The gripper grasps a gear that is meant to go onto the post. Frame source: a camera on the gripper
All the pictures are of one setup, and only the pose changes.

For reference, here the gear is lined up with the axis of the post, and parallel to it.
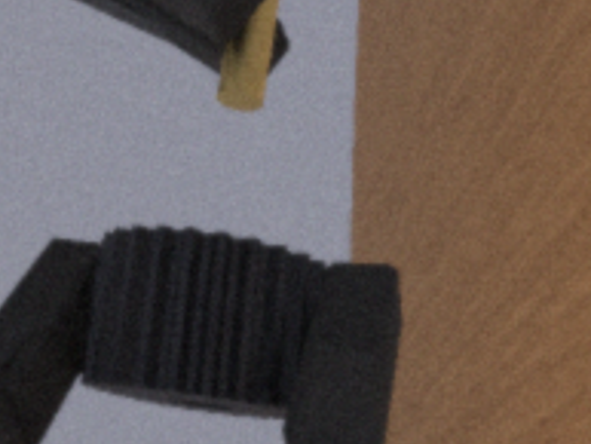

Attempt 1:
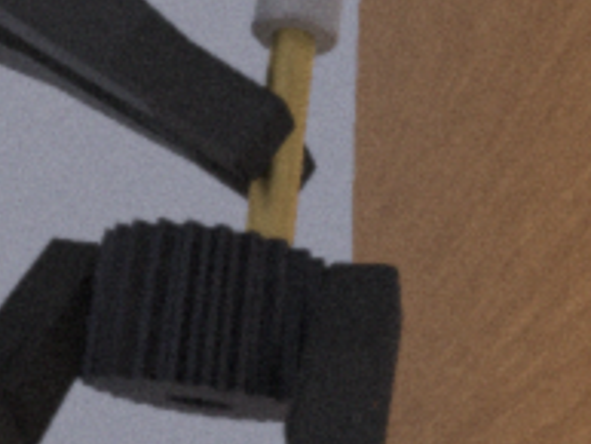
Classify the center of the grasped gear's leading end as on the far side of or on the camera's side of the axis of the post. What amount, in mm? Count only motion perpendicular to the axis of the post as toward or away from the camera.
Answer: Camera's side, 1 mm
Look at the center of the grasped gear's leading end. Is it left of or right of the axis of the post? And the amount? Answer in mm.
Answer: Left, 7 mm
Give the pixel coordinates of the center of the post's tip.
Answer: [268, 241]

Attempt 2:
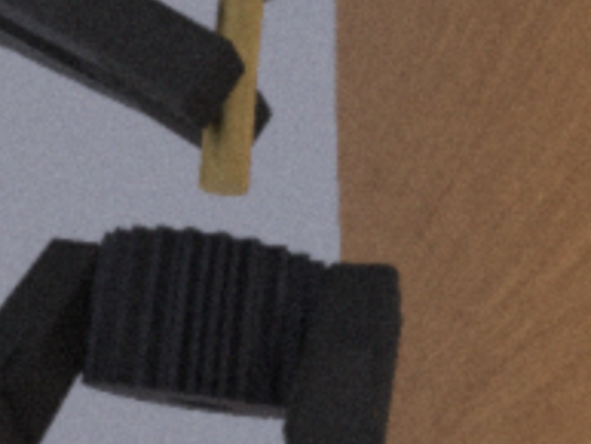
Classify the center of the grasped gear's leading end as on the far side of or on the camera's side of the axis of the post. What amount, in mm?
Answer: Far side, 2 mm
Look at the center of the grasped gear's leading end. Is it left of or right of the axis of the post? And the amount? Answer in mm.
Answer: 0 mm
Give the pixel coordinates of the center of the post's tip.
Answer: [223, 188]
